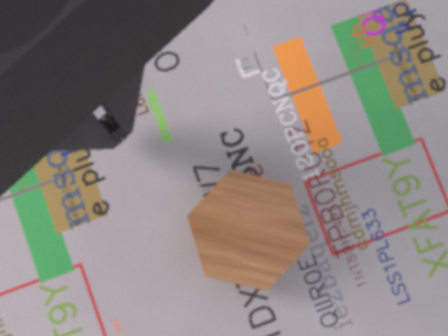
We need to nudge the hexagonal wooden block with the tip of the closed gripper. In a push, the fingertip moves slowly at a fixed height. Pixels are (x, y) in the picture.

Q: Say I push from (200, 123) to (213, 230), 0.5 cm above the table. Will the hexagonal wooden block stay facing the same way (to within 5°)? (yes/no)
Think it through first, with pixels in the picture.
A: In the picture, it goes mostly down.
The center of mass is at (248, 231).
The push's line passes left of the center of mass.
Pushing down, left of the center of mass, turns it counterclockwise.
Answer: no
